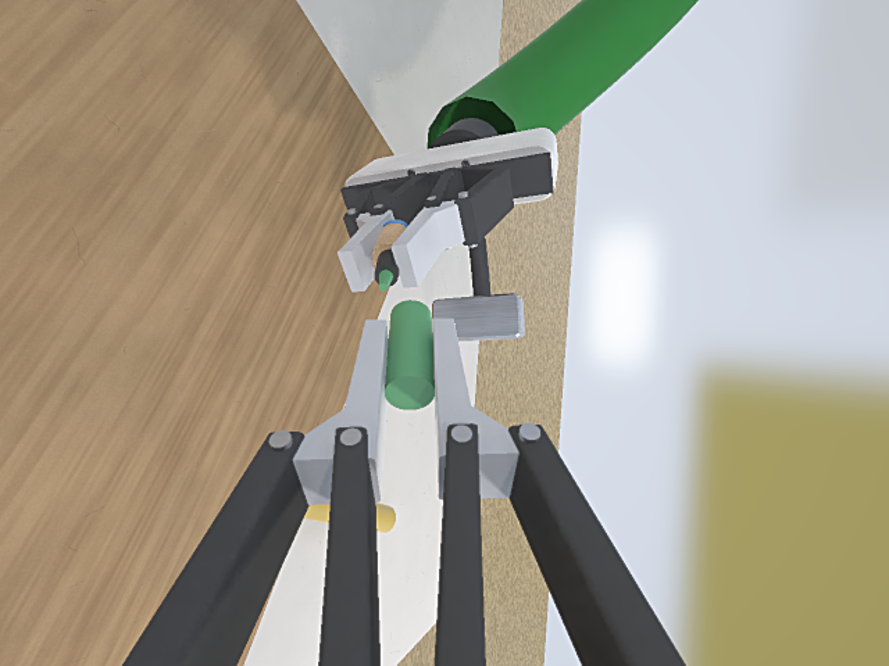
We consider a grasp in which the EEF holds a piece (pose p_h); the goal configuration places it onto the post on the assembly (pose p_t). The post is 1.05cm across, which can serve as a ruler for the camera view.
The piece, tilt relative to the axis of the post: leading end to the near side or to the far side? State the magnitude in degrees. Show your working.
If it were straight, the piece would be seen about 31° from end-on
It's seen about 38° from end-on
Its tail end leans 38 - 31 = 7° to the far side, so its leading end points to the near side
Final answer: 7° to the near side
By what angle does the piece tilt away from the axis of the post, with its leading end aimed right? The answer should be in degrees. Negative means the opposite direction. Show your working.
Leading end at (411, 316)
30 mm back along its center line: (410, 380)
If it were straight, that would be at (404, 370)
The difference has a component of 7.9 px right
At about 3.54 px/mm, that's 7.9 / 3.54 = 2.2 mm
Its tail end leans asin(2.2 / 30) = 4° that way, so its leading end points left
Final answer: -4
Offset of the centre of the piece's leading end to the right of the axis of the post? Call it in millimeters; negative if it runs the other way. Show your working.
Leading end at (411, 316), post at (383, 287)
Gap along the axis ≈ 18.3 mm
Pushed straight on, it lands at (414, 291)
Its miss has a component of 31.2 px right
Scale that way ≈ 2.69 px/mm
Offset = 31.2 / 2.69 = 11.6 mm
Final answer: +11.6
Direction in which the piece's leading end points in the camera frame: [-0.04, -0.63, 0.77]
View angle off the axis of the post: 28°
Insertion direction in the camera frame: [0.00, -0.54, 0.84]
